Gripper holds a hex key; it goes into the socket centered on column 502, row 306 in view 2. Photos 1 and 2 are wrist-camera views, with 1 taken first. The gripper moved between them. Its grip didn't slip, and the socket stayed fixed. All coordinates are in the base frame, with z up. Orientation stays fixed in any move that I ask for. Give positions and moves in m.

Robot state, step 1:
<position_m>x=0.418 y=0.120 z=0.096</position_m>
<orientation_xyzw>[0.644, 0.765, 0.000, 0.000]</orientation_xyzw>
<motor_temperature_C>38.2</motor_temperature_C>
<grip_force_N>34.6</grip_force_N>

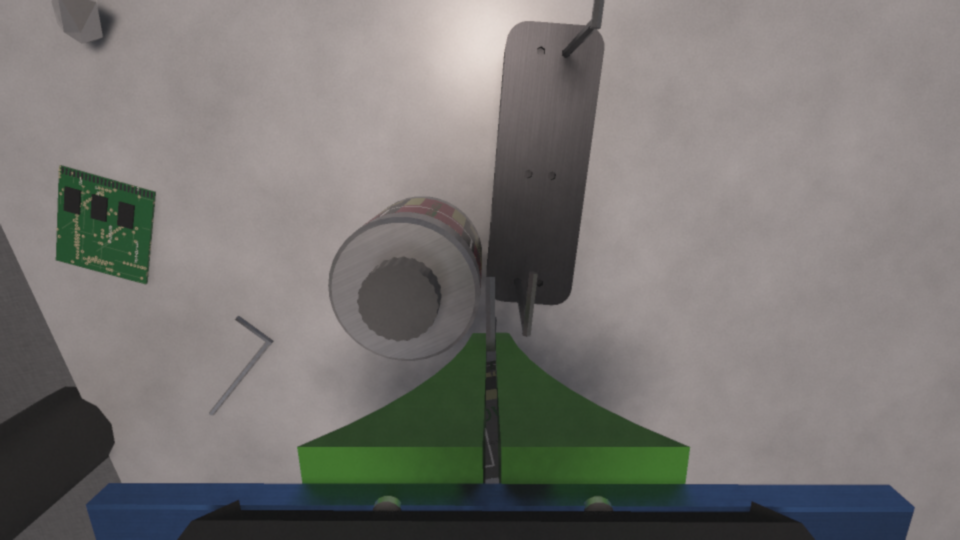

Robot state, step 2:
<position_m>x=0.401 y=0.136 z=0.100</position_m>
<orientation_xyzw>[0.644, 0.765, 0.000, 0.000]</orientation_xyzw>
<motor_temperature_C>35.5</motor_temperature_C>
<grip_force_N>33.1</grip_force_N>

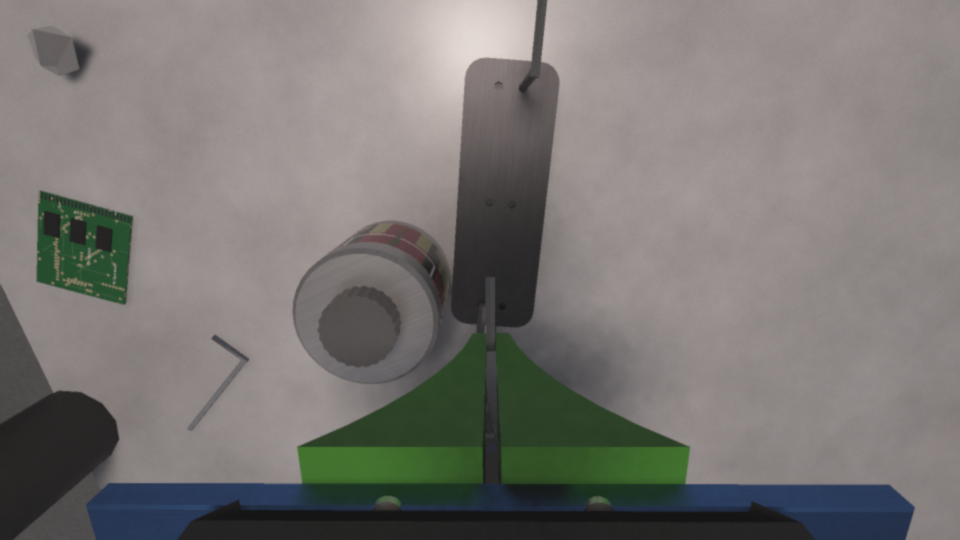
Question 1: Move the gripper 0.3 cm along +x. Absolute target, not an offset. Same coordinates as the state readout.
x=0.404 y=0.136 z=0.100
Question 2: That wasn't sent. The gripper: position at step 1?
x=0.418 y=0.120 z=0.096
